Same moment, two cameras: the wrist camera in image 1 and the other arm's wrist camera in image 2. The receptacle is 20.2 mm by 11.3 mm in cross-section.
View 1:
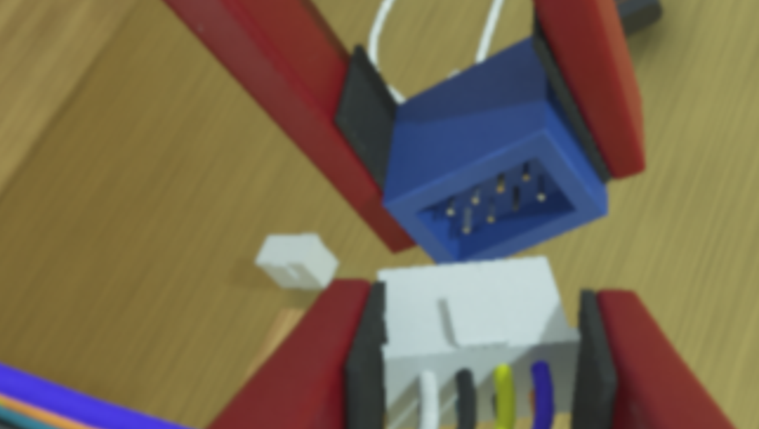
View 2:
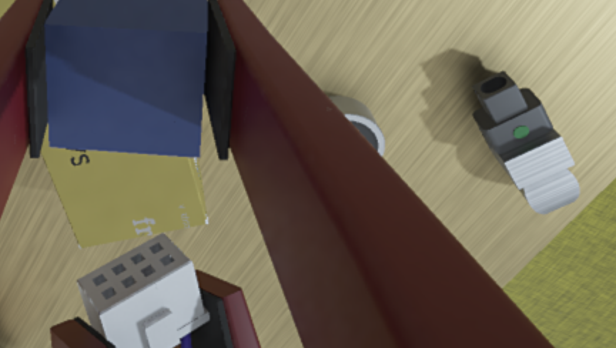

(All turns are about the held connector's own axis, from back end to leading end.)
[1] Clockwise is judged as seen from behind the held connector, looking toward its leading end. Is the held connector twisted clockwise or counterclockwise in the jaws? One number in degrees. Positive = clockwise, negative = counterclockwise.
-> 0
